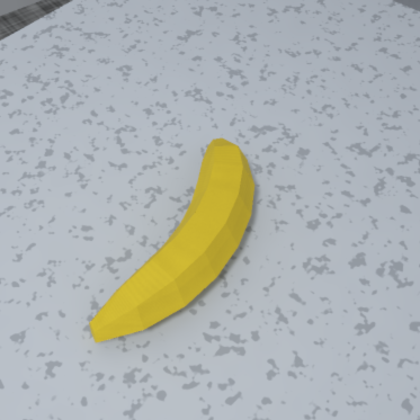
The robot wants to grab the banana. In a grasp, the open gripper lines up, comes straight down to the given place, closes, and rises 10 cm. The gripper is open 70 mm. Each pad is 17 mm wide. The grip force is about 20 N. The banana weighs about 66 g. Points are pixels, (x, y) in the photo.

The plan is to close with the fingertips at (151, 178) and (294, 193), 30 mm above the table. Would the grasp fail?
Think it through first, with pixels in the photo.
Way in: clear.
Between the pads: nothing. They close 3 mm short of it.
Answer: Yes.
